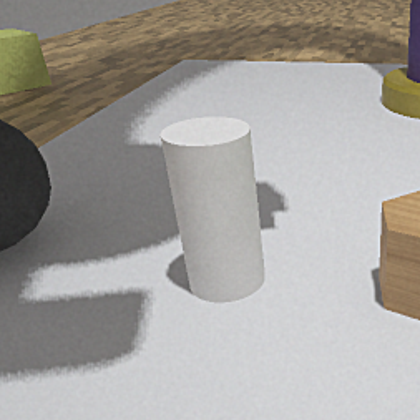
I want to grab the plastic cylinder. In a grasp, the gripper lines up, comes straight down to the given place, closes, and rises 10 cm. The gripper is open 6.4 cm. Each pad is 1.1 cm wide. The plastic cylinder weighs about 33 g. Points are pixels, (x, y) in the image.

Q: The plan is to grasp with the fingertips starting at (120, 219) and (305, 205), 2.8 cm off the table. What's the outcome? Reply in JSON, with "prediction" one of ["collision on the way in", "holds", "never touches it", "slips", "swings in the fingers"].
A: {"prediction": "holds"}
